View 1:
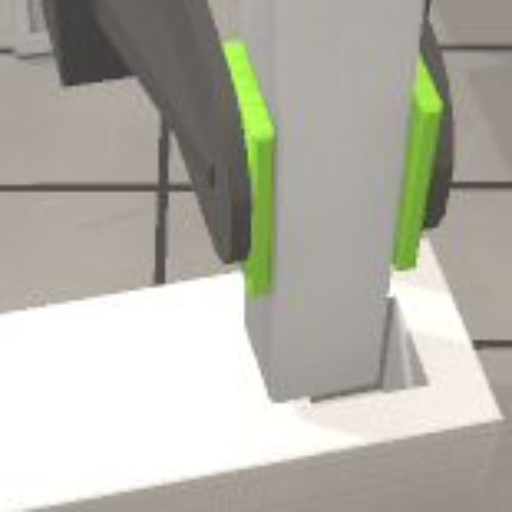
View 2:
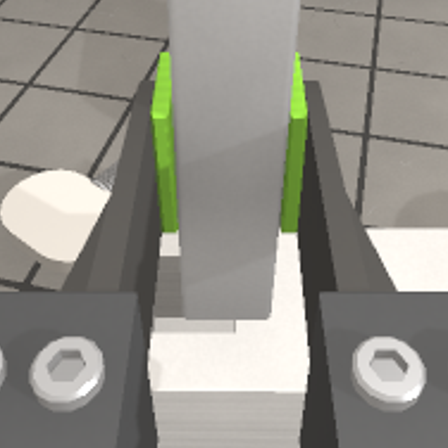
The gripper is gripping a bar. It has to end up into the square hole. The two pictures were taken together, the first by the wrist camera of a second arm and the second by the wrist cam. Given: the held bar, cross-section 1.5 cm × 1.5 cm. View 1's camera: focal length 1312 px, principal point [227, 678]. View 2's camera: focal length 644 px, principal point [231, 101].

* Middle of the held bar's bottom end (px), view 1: [310, 351]
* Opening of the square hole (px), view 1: [355, 350]
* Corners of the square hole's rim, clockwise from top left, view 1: [282, 316], [395, 296], [430, 384], [312, 407]
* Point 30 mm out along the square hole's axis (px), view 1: [375, 174]
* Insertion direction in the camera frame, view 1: [0.01, 0.46, 0.89]
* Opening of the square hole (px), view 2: [189, 292]
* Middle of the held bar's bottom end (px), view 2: [226, 283]
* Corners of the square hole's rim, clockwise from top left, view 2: [148, 255], [235, 256], [235, 333], [138, 332]
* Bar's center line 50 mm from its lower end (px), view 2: [231, 47]
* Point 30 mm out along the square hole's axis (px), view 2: [183, 171]
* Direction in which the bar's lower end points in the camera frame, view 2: [-0.02, 0.79, 0.61]
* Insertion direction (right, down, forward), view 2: [-0.01, 0.79, 0.61]
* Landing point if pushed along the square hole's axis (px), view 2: [226, 290]
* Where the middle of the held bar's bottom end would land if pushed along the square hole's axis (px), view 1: [309, 361]
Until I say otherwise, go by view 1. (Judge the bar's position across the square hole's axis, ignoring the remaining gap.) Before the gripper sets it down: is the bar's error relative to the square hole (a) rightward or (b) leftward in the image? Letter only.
b
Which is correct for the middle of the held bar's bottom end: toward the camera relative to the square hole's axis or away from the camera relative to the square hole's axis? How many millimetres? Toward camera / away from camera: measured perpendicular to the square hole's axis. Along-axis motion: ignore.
Toward, 3 mm
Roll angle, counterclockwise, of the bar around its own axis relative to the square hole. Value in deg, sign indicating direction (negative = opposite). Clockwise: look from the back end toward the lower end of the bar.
1.0
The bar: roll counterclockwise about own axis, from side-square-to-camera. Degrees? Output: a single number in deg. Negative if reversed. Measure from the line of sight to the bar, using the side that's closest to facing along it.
18.0
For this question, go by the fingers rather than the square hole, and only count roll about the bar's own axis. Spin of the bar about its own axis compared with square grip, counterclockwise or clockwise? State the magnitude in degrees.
Counterclockwise, 1.0°
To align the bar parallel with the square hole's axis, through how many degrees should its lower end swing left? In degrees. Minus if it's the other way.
0.7
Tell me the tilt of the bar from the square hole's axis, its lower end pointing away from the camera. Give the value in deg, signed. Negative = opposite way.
-0.1
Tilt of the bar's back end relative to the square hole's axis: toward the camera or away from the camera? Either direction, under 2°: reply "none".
none
